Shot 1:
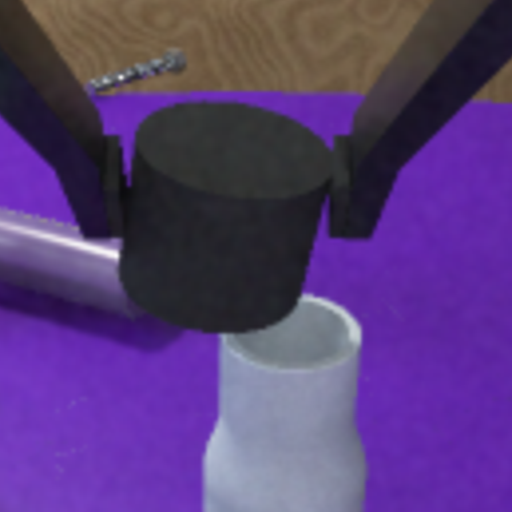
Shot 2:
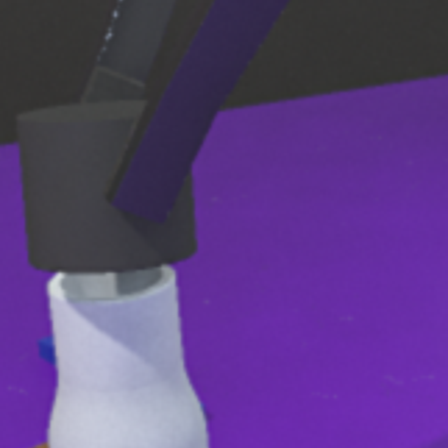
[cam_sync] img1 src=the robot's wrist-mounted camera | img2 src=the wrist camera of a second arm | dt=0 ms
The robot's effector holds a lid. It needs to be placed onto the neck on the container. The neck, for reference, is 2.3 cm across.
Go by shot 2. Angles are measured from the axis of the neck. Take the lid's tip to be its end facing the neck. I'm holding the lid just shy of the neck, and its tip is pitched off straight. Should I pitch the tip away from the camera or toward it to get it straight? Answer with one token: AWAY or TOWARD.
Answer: AWAY
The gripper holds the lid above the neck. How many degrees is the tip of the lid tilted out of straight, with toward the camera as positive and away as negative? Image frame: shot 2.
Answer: +9°
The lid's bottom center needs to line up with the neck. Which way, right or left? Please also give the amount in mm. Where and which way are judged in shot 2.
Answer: 0.7 mm left
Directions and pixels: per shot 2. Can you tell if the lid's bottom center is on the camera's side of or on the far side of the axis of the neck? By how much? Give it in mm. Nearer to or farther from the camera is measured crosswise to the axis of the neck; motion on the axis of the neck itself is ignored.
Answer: 13.3 mm to the camera's side
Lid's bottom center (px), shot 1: (209, 278)
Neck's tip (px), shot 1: (291, 329)
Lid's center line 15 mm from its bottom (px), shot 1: (224, 203)
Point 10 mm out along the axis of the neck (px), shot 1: (293, 279)
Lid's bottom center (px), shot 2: (113, 257)
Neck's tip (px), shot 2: (111, 278)
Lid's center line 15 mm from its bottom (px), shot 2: (106, 171)
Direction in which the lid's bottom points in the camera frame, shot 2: [0.07, 0.98, 0.16]
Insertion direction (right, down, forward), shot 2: [0.09, 0.94, 0.32]
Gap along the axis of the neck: 8.9 mm
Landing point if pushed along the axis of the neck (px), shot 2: (117, 304)
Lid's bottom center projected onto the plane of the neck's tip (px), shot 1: (210, 323)
